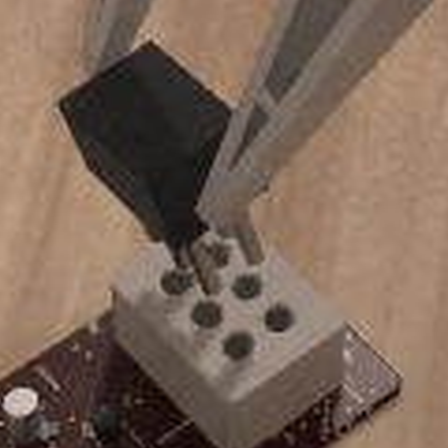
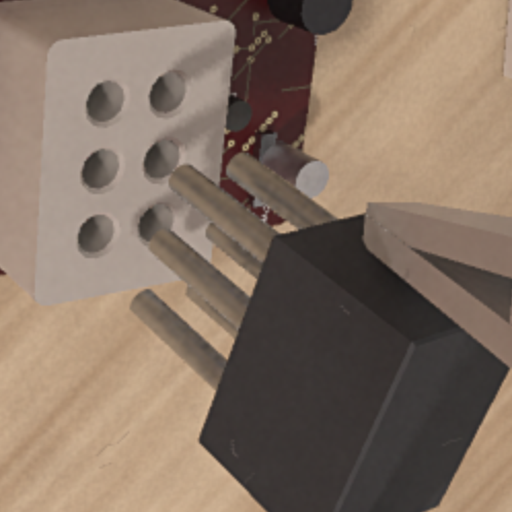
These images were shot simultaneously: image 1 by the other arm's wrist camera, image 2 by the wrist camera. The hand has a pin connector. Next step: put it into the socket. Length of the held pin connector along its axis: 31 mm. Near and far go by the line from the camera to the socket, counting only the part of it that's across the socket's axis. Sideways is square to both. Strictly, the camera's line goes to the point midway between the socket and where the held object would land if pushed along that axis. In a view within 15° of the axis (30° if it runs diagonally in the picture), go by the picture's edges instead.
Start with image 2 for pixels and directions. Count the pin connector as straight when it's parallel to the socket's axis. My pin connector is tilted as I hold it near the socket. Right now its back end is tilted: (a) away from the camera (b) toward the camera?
a
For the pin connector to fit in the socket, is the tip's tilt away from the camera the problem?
No
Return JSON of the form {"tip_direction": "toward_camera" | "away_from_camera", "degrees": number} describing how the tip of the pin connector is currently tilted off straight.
{"tip_direction": "toward_camera", "degrees": 14}
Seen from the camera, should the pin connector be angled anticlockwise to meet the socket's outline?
Yes
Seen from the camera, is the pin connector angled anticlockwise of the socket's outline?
No
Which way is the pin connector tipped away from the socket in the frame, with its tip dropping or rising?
rising
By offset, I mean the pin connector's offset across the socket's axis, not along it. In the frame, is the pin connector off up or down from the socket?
down
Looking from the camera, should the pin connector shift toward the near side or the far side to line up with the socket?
Near side
